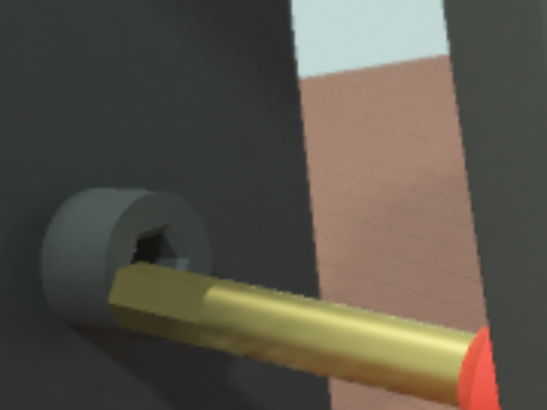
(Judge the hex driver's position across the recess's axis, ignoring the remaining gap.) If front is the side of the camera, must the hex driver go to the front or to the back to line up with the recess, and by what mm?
To the back, 4.1 mm.

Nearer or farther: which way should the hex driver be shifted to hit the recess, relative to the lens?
Farther

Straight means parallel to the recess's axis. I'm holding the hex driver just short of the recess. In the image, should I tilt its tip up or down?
Down

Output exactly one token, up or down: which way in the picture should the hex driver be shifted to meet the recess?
up

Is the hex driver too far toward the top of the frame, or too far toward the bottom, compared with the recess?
Too far toward the bottom

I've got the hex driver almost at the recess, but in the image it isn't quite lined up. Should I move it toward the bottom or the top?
top

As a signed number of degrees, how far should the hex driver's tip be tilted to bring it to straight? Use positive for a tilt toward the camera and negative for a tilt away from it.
-7.3°

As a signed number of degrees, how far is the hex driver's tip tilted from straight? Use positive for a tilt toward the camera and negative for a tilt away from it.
+7.3°
